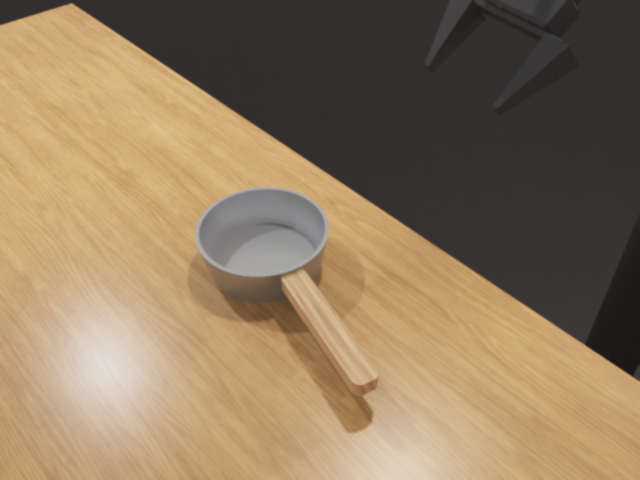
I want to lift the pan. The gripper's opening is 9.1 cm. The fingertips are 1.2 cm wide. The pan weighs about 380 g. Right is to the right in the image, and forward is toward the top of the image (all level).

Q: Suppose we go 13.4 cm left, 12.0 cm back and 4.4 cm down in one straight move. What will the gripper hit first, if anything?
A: Nothing
